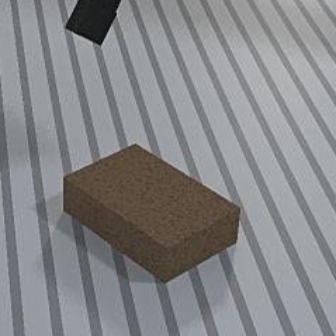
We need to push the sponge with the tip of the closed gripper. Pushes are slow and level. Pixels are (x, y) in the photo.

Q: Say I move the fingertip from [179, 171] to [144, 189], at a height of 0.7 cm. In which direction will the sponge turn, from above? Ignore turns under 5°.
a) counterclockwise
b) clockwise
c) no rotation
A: a
